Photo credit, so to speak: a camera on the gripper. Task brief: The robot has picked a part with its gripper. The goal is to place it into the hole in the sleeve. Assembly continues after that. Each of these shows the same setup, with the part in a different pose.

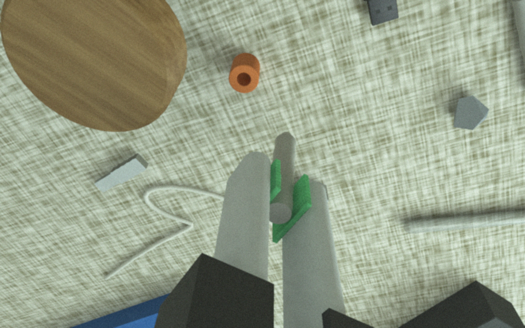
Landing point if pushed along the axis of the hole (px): (286, 130)

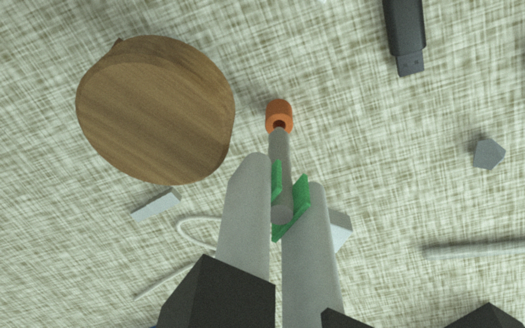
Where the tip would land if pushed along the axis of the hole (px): (279, 125)

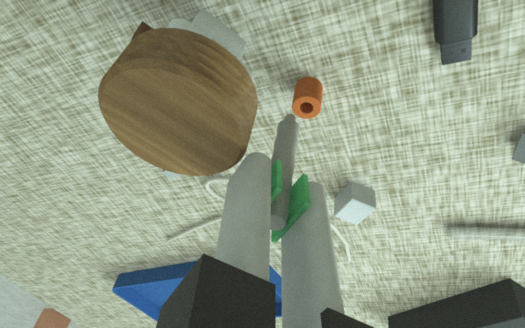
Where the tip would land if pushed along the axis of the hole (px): (292, 107)

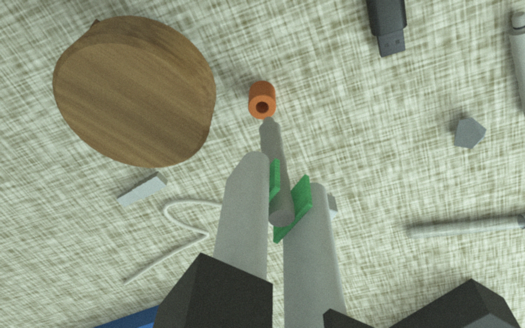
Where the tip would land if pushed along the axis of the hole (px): (268, 109)

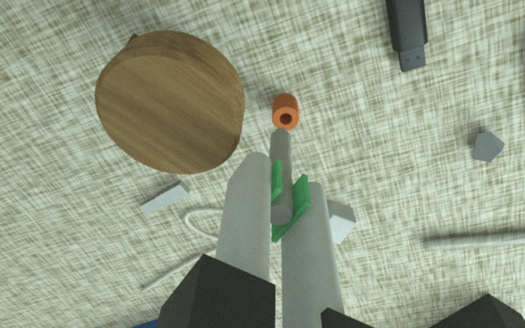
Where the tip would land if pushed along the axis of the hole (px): (281, 118)

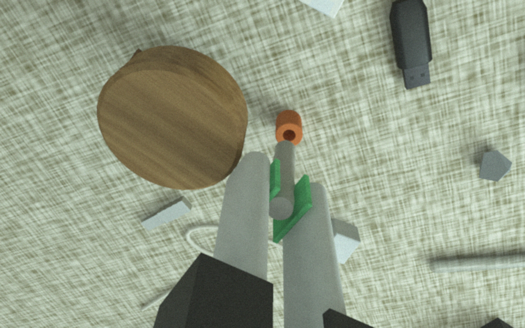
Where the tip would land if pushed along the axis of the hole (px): (285, 137)

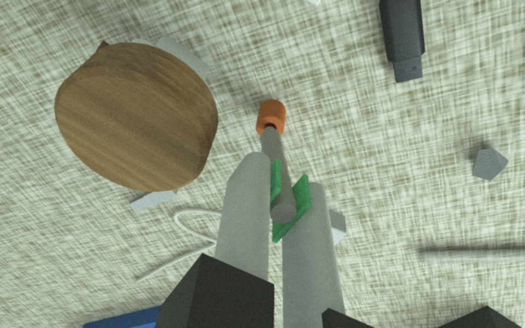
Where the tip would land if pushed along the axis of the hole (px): (269, 128)
